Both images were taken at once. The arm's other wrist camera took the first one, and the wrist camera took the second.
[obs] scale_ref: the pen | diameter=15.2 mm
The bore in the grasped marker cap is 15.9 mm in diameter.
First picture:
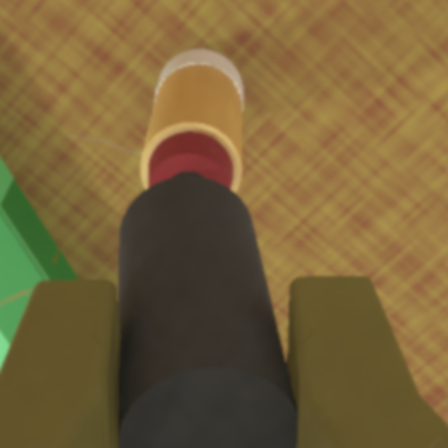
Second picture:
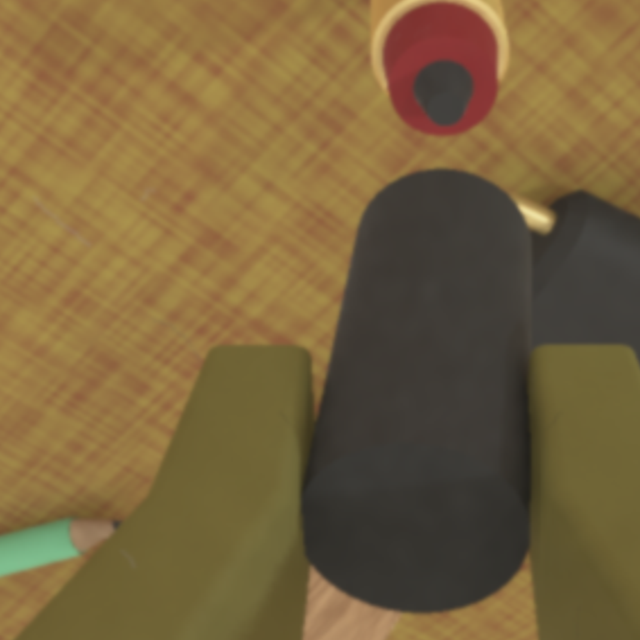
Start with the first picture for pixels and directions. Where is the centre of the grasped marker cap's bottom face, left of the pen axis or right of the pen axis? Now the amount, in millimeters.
right, 1 mm

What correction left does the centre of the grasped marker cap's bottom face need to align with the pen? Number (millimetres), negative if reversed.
1

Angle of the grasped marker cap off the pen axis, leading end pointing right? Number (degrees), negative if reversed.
-6

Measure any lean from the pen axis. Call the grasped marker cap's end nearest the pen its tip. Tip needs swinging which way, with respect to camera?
Away from the camera.

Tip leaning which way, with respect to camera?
Toward the camera.

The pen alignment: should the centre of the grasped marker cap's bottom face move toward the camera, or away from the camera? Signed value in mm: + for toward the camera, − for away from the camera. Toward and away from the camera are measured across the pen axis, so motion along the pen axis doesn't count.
-5

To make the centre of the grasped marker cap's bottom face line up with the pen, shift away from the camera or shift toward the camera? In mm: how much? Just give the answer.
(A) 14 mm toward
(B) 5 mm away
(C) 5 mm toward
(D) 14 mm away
B

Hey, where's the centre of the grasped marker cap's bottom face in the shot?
(186, 236)

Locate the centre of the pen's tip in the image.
(186, 205)

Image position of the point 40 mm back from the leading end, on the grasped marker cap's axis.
(207, 411)

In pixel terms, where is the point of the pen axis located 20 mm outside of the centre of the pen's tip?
(180, 262)

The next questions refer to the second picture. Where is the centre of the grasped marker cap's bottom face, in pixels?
(443, 244)

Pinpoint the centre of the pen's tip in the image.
(445, 109)

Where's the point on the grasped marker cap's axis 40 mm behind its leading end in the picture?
(417, 490)

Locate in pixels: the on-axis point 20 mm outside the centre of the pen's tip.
(454, 197)

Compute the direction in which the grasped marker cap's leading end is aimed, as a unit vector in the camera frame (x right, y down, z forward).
[0.07, -0.59, 0.80]

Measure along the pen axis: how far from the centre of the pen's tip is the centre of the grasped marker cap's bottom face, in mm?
22 mm

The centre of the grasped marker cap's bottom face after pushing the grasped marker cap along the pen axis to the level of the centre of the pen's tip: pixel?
(435, 146)

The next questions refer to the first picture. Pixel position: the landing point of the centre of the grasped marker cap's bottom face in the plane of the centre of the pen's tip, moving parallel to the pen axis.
(193, 177)

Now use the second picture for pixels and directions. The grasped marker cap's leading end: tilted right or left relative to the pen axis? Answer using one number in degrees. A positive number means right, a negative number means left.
6

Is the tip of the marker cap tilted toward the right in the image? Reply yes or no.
yes
